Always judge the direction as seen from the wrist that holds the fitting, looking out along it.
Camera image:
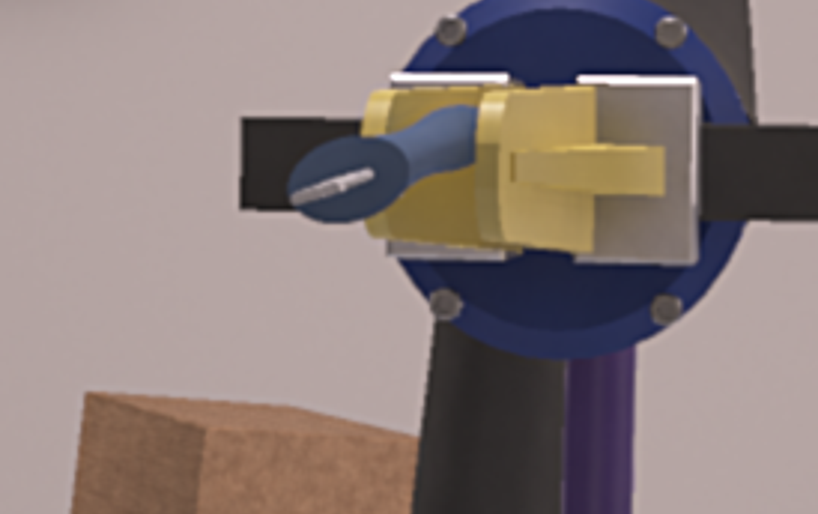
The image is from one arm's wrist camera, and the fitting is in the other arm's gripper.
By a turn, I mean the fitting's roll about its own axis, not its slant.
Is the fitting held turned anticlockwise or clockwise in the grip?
clockwise
